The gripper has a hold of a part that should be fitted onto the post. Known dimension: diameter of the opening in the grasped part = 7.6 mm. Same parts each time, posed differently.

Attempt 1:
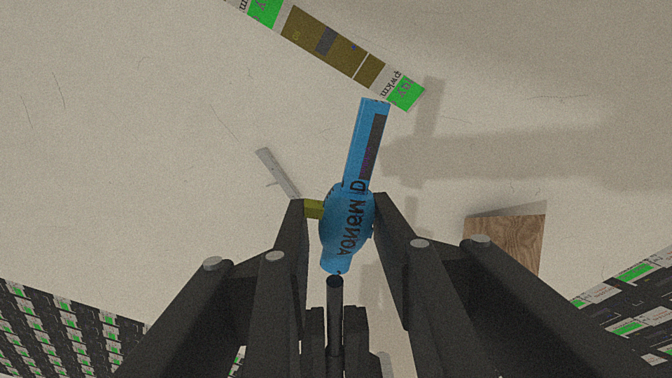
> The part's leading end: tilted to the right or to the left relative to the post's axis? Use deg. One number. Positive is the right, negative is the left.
-12
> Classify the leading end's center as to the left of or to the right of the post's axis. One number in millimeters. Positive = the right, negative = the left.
0
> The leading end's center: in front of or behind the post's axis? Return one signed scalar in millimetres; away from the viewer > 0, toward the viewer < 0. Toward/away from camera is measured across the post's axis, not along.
2
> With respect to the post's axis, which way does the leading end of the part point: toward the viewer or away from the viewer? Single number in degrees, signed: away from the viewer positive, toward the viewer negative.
-10
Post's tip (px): (334, 280)
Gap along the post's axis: 7 mm

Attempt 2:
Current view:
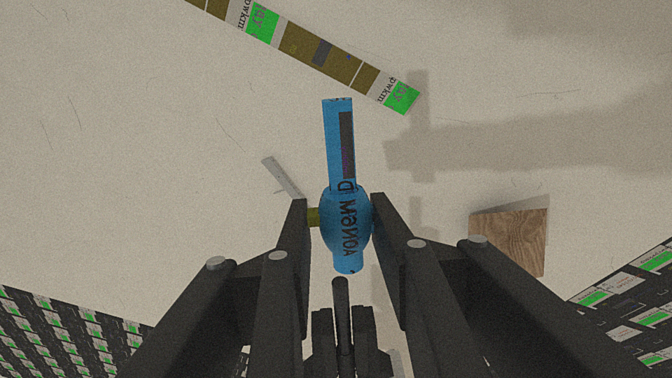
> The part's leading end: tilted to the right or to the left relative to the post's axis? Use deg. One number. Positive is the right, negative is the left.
1
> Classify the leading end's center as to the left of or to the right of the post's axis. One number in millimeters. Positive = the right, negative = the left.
4
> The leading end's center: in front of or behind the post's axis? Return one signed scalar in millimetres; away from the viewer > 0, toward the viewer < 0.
-2
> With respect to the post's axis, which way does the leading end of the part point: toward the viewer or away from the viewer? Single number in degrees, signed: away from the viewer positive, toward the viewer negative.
-7
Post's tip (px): (339, 282)
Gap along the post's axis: 12 mm

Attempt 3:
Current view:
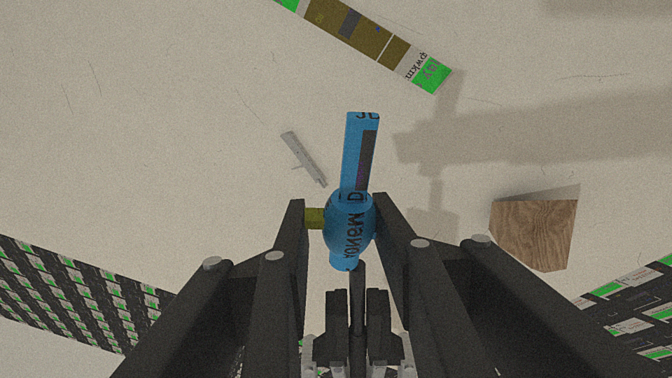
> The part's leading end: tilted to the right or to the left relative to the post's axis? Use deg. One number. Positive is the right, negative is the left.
-7
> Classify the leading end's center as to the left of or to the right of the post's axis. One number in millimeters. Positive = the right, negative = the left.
-6
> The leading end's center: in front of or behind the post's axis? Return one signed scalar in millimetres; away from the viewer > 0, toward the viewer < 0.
1
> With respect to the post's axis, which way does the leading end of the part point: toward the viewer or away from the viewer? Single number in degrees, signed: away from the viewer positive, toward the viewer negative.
2
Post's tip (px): (357, 265)
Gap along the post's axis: 3 mm

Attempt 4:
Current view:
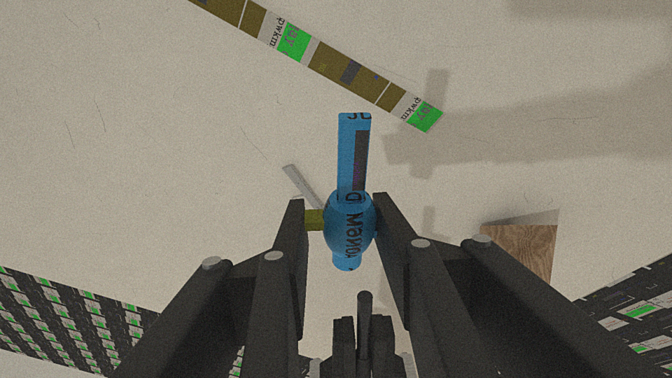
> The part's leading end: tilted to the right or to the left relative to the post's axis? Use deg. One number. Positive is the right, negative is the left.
-3
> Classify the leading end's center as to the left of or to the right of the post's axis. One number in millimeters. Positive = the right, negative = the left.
-8
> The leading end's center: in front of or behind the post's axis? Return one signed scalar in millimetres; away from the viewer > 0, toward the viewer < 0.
0
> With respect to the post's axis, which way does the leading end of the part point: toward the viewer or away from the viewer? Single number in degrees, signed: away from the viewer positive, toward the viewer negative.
3
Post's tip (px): (364, 296)
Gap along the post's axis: 24 mm

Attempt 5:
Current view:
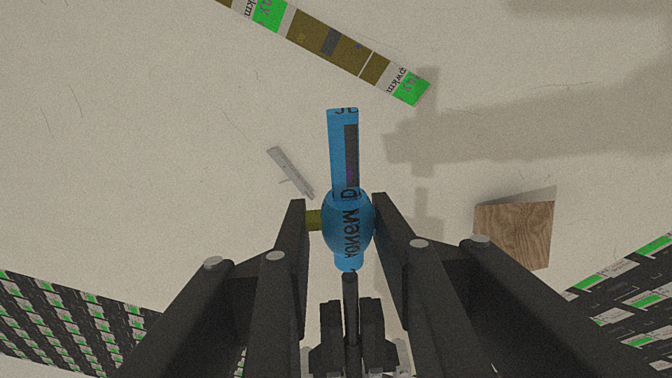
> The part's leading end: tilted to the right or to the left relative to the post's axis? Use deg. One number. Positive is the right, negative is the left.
0
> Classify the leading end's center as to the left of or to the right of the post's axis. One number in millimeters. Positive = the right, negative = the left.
0
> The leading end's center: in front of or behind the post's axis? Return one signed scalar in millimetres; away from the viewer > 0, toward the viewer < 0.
0
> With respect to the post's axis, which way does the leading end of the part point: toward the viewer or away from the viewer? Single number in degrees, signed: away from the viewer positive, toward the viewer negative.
0
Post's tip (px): (349, 276)
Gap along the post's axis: 9 mm

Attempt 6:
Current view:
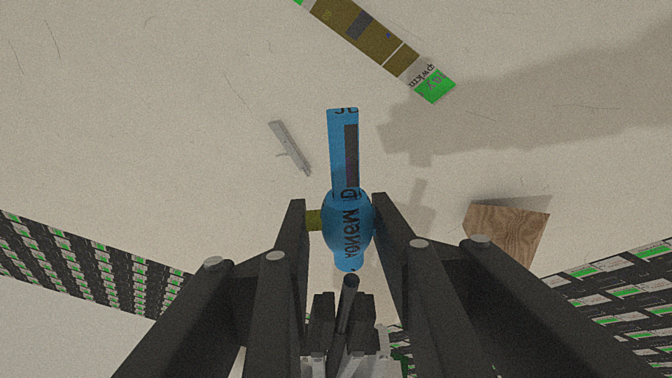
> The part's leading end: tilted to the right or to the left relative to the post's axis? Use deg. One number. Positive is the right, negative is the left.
10
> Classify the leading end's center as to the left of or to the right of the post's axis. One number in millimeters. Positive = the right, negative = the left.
-3
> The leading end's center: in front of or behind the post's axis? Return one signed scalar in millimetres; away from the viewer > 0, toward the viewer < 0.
2
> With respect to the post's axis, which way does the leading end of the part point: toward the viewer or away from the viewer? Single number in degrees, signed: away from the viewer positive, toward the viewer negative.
-7
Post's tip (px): (351, 280)
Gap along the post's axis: 11 mm

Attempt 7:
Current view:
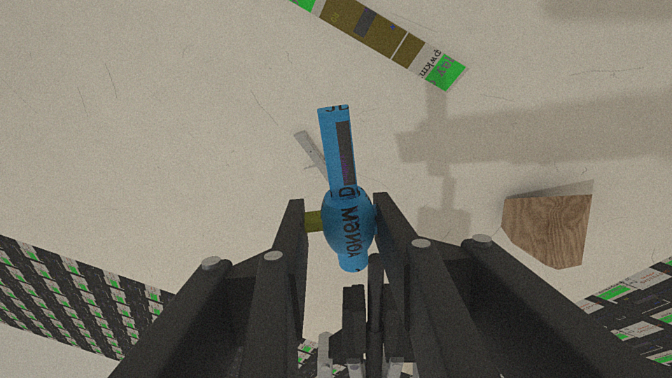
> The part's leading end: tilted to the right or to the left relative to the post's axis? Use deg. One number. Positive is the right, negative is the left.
4
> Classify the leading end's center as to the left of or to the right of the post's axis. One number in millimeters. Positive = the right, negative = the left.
-9
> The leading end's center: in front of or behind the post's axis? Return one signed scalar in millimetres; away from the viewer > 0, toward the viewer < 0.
-4
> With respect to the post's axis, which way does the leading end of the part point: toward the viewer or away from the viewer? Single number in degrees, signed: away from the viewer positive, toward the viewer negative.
-2
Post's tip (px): (376, 259)
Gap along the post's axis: 2 mm

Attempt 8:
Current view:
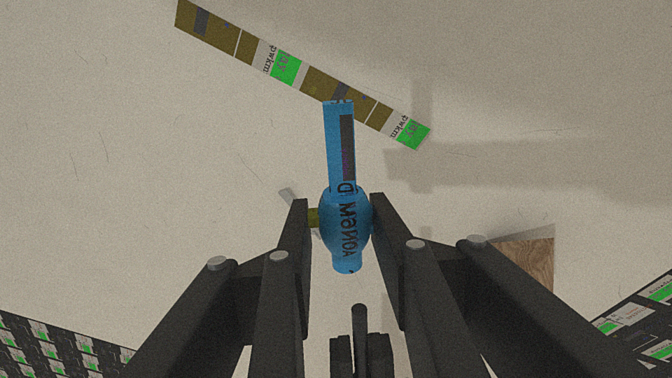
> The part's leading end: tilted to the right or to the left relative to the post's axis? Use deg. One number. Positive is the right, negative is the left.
0
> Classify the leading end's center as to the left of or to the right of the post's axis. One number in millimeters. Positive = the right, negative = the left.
-4
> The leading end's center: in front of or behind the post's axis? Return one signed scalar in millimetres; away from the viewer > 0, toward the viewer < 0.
-1
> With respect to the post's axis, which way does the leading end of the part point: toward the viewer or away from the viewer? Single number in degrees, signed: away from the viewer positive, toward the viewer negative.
0
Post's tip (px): (359, 309)
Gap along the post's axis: 27 mm
